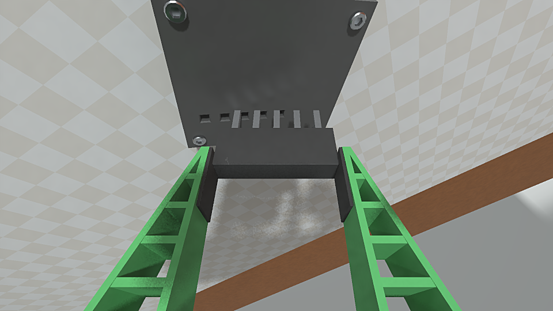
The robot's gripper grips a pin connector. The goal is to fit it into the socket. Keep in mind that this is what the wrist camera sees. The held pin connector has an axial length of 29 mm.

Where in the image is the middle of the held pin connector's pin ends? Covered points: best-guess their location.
(276, 112)

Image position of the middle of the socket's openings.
(244, 116)

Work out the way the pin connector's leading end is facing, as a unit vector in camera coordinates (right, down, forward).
[0.00, -0.80, 0.60]

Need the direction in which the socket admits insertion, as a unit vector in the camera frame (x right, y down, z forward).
[-0.25, -0.79, 0.56]

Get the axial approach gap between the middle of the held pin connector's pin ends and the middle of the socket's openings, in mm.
4

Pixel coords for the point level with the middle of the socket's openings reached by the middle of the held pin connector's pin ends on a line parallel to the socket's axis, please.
(274, 105)

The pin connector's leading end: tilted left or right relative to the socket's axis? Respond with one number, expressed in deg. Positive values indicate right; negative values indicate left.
14

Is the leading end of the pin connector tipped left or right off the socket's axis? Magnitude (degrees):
14° right

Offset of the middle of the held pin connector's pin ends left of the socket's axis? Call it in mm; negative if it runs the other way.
-13

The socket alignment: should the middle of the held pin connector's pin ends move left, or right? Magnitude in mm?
13 mm left

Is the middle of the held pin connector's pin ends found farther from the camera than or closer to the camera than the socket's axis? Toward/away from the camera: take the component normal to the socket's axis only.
closer

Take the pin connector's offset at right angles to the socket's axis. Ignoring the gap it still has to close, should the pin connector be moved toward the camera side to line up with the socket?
No

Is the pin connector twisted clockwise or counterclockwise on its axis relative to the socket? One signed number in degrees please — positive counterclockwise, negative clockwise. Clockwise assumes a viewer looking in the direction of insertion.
9

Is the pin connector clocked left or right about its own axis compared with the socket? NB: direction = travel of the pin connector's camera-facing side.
left

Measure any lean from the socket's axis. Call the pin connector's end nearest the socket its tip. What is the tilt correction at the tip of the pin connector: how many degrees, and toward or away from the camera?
3° toward the camera

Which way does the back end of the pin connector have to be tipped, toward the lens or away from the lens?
Away from the lens
